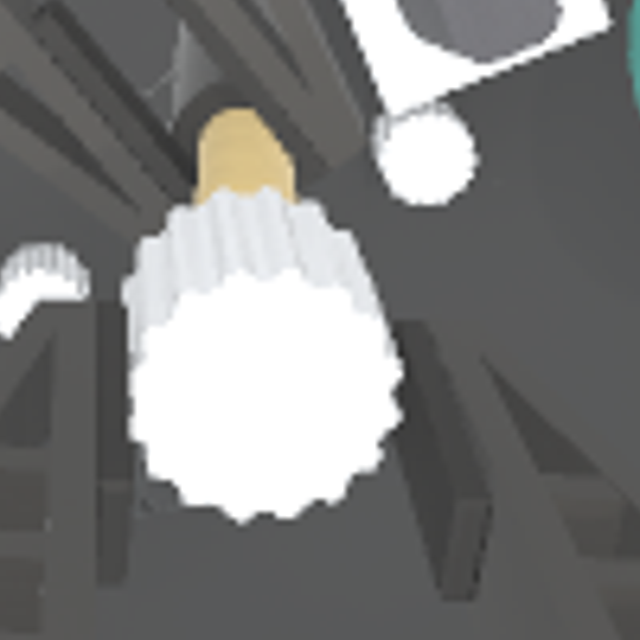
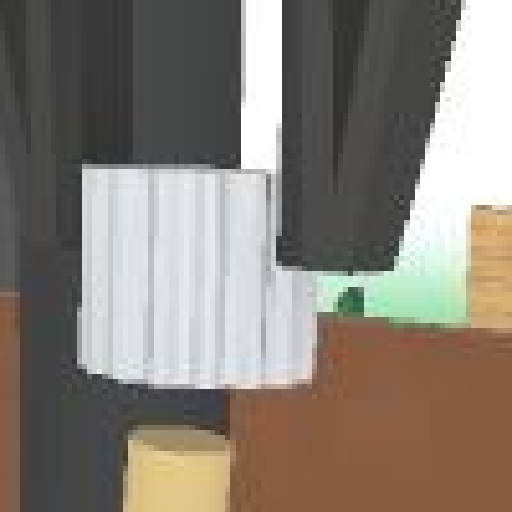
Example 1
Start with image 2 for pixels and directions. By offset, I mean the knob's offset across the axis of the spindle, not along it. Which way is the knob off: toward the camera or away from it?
Away from the camera, 1 mm.
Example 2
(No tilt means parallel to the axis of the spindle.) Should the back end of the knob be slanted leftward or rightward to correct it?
It should be slanted rightward.
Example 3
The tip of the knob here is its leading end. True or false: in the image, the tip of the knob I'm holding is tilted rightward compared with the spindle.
True
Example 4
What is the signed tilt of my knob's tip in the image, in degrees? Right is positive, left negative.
3°
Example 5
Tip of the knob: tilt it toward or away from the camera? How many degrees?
Away, 2°
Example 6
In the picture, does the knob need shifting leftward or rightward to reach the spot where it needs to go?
It needs shifting leftward.
